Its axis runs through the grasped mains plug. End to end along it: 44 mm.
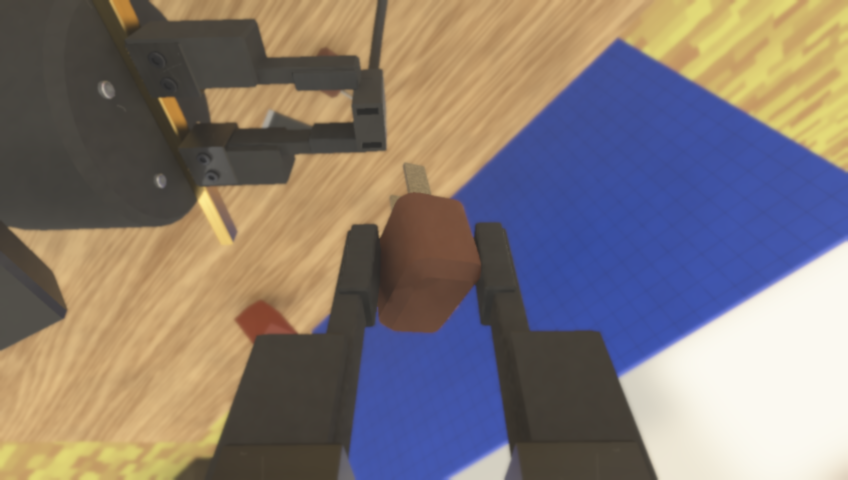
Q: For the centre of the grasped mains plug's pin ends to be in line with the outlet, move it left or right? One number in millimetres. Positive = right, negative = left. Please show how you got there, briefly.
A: Tip at x=406, y=181, outlet at x=369, y=128
Gap along the axis ≈ 27.0 mm
Pushed straight in, it lands at x=403, y=134
Its miss has a component of 33.5 px right
Scale that way ≈ 2.92 px/mm
Offset = 33.5 / 2.92 = 11.5 mm
Final answer: -11.5
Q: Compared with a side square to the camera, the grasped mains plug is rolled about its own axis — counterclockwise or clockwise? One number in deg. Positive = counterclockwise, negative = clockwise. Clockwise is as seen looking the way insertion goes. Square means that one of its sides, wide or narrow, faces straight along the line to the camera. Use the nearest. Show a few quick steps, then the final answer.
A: Across its tip, its midline runs from x=396, y=179 to x=415, y=183
Square to the camera, that would run from x=395, y=183 to x=416, y=179
So it's rolled about 28° clockwise
Final answer: -28
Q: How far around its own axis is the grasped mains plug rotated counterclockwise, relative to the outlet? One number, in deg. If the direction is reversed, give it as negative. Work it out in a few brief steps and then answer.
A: Across its tip, its midline runs from x=396, y=179 to x=415, y=183
Matched to the outlet, that would run from x=395, y=182 to x=416, y=180
So it's rolled about 22° clockwise
Final answer: -22
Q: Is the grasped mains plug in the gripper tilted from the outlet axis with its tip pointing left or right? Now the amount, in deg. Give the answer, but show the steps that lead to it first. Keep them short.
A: Tip at x=406, y=181
30 mm back along its center line: x=421, y=260
If it were straight, that would be at x=410, y=255
The difference has a component of 11.3 px right
At about 4.01 px/mm, that's 11.3 / 4.01 = 2.8 mm
Its tail end leans asin(2.8 / 30) = 5° that way, so its tip points left
Final answer: 5° left
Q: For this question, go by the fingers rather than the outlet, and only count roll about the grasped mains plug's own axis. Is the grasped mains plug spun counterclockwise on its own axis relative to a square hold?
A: no
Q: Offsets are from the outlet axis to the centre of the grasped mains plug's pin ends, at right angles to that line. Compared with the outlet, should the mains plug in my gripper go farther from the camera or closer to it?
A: It should go closer to the camera.
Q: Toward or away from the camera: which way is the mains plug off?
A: Away from the camera
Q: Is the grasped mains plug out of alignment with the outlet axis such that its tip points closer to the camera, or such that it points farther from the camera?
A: closer
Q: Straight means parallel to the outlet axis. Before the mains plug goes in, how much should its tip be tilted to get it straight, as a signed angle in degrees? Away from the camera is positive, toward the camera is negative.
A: +4°
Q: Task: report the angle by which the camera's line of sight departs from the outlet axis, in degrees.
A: 30
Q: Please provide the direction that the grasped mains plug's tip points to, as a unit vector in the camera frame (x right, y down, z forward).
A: [-0.16, -0.75, 0.64]
